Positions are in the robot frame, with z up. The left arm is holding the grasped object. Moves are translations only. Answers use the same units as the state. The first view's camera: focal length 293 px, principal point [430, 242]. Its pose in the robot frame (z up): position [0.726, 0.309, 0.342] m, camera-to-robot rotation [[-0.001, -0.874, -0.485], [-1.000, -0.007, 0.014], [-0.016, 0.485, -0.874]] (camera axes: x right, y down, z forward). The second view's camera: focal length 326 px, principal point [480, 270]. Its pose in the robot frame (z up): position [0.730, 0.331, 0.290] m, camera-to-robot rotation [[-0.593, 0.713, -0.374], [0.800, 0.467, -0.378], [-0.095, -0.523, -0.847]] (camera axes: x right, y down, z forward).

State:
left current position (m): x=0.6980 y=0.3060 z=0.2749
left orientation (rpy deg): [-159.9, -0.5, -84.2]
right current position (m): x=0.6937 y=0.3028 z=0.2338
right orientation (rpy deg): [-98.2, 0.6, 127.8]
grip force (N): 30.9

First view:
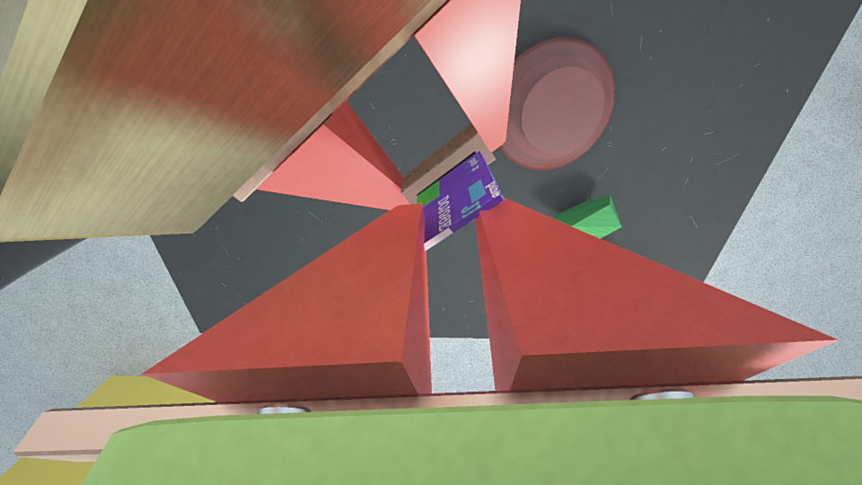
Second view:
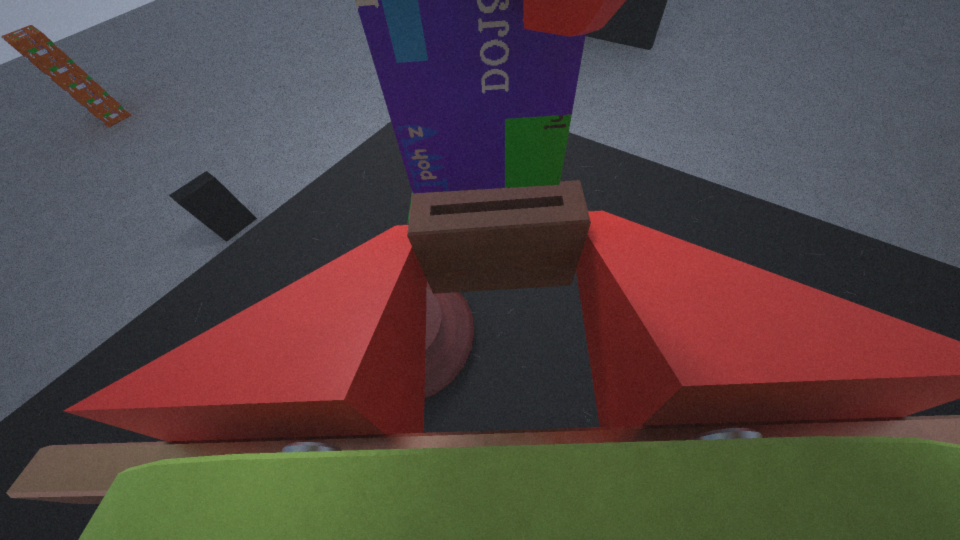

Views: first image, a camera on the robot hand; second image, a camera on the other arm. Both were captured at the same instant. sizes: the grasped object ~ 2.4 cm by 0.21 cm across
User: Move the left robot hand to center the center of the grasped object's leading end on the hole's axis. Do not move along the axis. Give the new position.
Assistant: x=0.6962 y=0.3066 z=0.2749
